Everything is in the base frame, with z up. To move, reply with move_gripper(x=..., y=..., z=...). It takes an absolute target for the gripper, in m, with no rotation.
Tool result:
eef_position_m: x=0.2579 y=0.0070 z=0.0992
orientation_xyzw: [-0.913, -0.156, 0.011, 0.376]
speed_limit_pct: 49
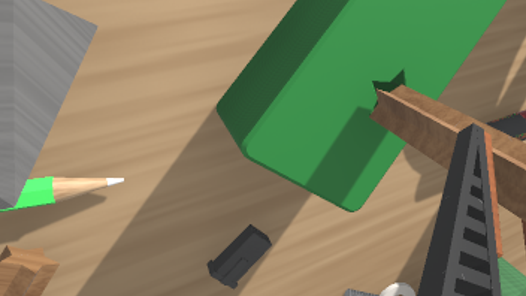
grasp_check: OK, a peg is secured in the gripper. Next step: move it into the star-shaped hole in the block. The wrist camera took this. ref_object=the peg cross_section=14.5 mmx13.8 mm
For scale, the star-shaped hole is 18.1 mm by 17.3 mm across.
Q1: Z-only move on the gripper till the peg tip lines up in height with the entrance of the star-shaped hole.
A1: move_gripper(x=0.2579, y=0.0070, z=0.0959)
